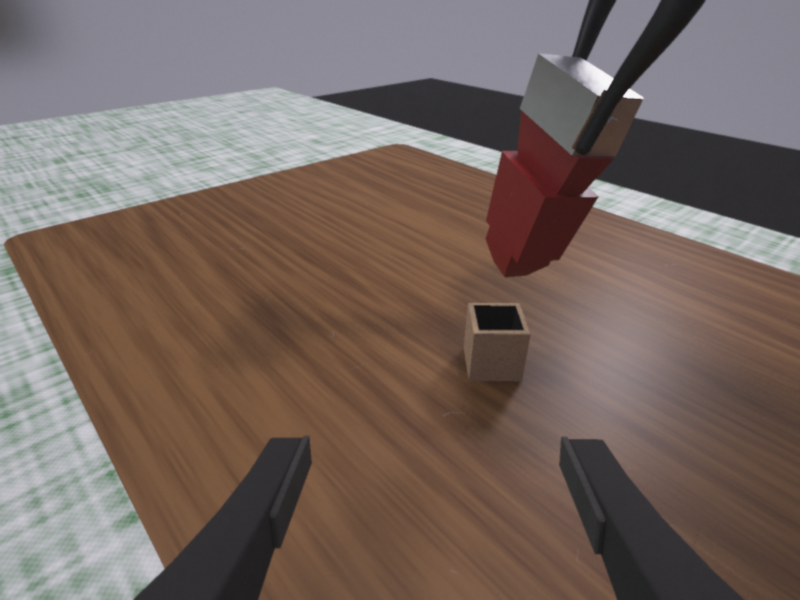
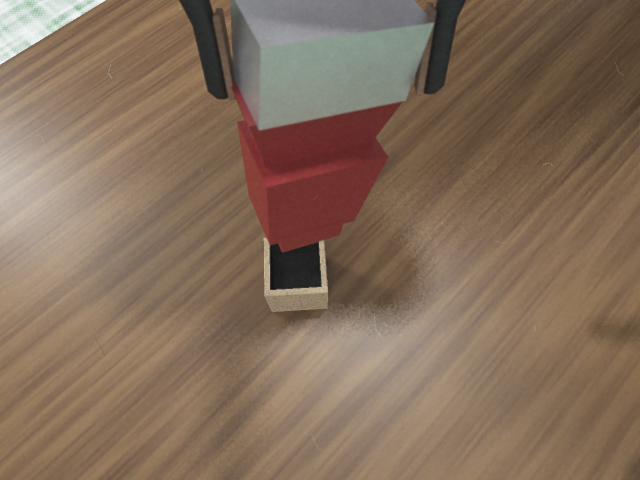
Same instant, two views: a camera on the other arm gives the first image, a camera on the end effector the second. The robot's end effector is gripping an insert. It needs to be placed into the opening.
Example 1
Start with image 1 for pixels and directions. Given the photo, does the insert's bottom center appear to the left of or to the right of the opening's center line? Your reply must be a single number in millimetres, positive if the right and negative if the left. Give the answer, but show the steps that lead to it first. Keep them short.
Bottom at [509, 268], opening at [497, 317]
Gap along the axis ≈ 30.2 mm
Pushed straight in, it lands at [502, 320]
Its miss has a component of 4.8 px to the right
Scale that way ≈ 2.0 px/mm
Offset = 4.8 / 2.0 = 2.4 mm
Final answer: +2.4
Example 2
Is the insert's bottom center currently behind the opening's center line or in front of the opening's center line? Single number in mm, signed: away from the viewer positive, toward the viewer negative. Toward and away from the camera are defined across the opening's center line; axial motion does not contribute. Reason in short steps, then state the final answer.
Image 1: bottom at [509, 268], opening at [497, 317]
Image 2: bottom at [297, 233], opening at [295, 264]
Let g be the gap along the axis, d the offset away from image 1's camera, and s the offset to the right in image 1
s ≈ 2.4 mm
In image 1 it looks 23.8 mm out along the axis: 0.83 g + 0.56 d = 23.8
In image 2 it looks 3.0 mm across the axis (right is positive): -0.94 d + 0.35 s = 3.0
Solving: g = 30.2 mm, d = -2.3 mm
Final answer: -2.3
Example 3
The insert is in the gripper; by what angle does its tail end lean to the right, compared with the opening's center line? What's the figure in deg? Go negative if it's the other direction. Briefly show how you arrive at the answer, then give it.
Bottom at [509, 268]
50 mm back along its center line: [547, 174]
If it were straight, that would be at [524, 165]
The difference has a component of 24.2 px to the right
At about 2.45 px/mm, that's 24.2 / 2.45 = 9.9 mm
Its tail end leans asin(9.9 / 50) = 11° that way, so its bottom points to the left
Final answer: +11
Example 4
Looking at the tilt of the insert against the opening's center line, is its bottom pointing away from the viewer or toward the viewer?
away
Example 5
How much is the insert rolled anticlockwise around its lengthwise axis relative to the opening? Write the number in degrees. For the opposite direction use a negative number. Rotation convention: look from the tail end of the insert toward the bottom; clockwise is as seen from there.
+19
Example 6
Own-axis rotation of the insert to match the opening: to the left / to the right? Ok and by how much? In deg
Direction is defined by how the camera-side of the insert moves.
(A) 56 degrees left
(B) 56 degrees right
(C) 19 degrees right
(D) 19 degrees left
D
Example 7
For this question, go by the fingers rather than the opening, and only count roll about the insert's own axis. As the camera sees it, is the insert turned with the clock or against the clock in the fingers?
against
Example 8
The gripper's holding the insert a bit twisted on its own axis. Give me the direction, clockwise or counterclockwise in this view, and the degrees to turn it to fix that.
Clockwise, 23°
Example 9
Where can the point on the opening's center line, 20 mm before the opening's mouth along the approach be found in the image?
[502, 284]
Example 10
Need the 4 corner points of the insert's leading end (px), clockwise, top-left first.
[493, 261], [514, 260], [526, 275], [504, 277]
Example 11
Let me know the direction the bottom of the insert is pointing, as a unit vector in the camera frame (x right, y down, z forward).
[-0.18, 0.74, 0.65]
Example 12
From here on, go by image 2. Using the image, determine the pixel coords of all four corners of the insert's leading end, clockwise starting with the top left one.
[277, 225], [305, 218], [317, 242], [288, 250]
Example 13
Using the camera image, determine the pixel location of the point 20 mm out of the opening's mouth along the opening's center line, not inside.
[292, 248]
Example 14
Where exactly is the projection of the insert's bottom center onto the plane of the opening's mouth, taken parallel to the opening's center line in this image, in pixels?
[301, 259]
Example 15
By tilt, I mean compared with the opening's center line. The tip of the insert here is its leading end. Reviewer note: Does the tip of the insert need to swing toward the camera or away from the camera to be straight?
The tip needs to swing 9° away from the camera.
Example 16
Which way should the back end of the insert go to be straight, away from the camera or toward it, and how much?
Toward the camera, 9 degrees.
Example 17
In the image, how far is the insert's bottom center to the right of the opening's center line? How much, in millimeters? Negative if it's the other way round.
+3.0
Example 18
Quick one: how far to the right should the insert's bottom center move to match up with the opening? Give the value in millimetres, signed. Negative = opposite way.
-3.0
